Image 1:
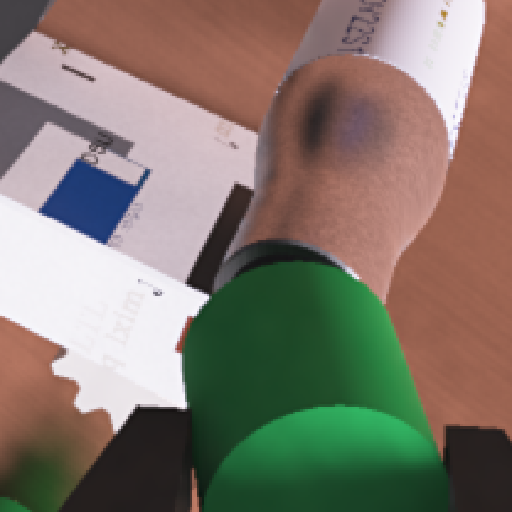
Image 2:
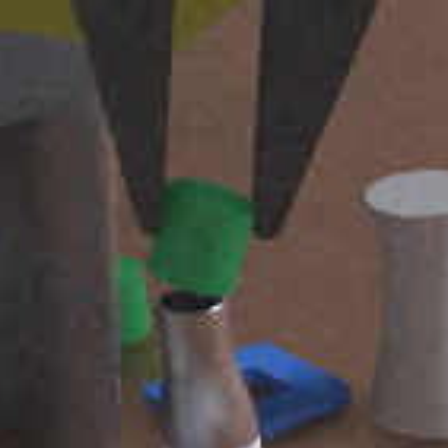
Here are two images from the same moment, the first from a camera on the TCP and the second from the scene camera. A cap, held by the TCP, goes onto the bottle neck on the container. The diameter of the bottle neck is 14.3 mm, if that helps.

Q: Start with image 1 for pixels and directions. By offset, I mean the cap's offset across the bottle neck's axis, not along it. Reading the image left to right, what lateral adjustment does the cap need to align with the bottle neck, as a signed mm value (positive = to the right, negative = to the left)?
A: -1 mm
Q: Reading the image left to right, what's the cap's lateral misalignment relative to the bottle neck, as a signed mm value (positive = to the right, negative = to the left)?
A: +1 mm
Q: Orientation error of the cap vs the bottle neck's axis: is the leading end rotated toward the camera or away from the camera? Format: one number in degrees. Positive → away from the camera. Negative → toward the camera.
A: 7
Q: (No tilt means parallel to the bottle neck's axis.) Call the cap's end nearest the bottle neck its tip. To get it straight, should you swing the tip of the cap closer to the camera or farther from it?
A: closer
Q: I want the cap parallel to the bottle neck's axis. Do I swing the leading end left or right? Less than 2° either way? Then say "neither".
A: right
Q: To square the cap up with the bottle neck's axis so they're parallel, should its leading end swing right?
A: yes
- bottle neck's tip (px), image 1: (291, 315)
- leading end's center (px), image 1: (288, 354)
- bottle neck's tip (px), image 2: (189, 299)
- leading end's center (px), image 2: (190, 277)
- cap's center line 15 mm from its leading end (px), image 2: (208, 207)
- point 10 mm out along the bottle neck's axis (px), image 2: (182, 253)
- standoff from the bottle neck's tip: 5 mm
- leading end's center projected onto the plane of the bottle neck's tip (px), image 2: (193, 299)
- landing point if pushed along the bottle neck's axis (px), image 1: (301, 318)
